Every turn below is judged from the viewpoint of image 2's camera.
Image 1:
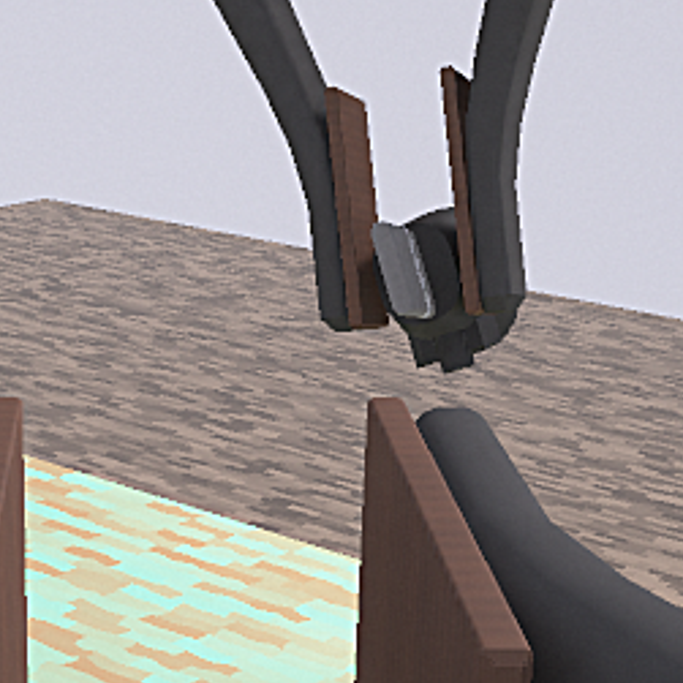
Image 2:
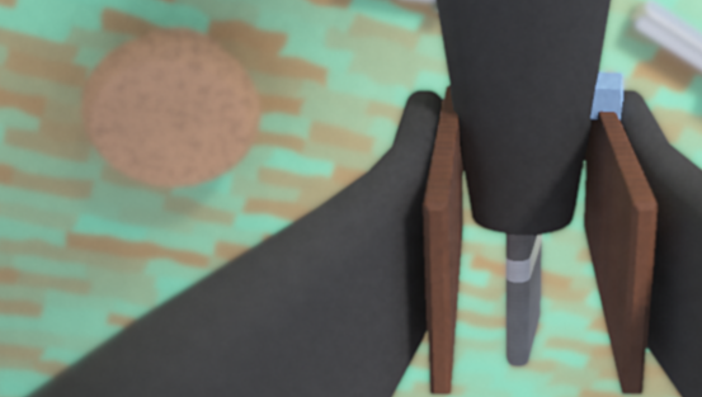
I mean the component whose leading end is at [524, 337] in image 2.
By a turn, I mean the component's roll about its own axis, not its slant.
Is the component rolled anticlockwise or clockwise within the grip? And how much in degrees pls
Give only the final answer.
10.6° clockwise
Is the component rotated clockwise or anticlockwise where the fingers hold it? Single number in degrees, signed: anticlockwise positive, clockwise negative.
-10.6
